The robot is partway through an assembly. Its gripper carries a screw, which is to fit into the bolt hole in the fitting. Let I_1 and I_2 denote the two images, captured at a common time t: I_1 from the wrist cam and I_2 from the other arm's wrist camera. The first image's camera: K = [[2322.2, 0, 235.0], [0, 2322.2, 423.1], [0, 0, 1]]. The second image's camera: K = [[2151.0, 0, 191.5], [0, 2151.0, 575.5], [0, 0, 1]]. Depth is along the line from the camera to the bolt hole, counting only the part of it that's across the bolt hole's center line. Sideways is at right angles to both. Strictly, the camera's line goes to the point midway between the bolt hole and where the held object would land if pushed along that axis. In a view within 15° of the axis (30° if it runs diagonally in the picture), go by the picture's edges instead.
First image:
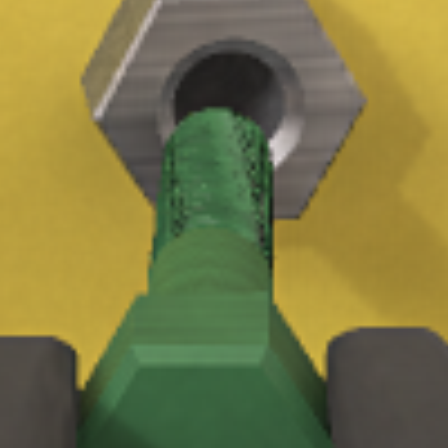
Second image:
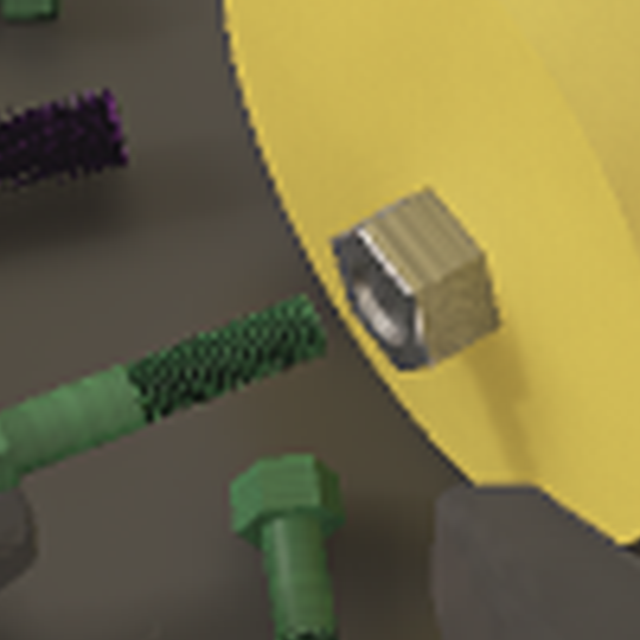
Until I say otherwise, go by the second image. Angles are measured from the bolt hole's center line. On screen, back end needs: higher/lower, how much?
Lower, 8°
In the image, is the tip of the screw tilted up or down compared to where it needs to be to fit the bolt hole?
down
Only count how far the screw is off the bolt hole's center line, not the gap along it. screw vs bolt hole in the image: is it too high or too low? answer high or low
high
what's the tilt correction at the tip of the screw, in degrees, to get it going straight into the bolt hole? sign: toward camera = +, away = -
-4°
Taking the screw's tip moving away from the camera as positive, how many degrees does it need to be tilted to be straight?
4°
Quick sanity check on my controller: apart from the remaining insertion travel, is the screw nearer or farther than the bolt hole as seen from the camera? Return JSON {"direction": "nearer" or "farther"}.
{"direction": "farther"}
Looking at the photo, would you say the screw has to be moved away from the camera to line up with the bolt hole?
No
